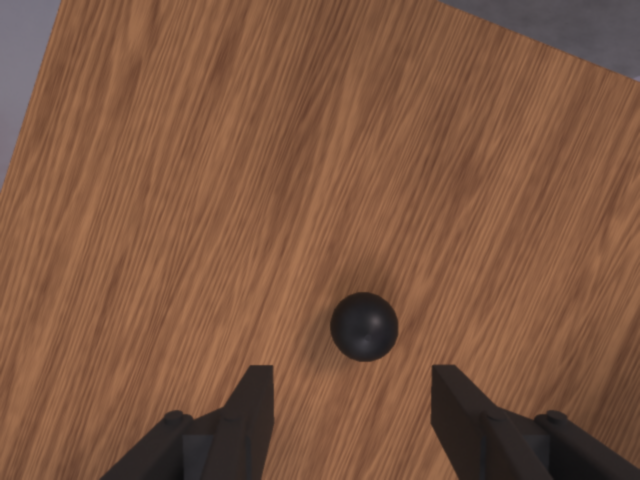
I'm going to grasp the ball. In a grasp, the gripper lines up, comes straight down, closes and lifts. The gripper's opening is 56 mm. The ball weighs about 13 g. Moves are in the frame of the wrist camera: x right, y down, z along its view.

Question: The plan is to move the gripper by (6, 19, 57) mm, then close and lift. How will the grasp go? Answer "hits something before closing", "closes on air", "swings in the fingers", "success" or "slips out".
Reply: closes on air
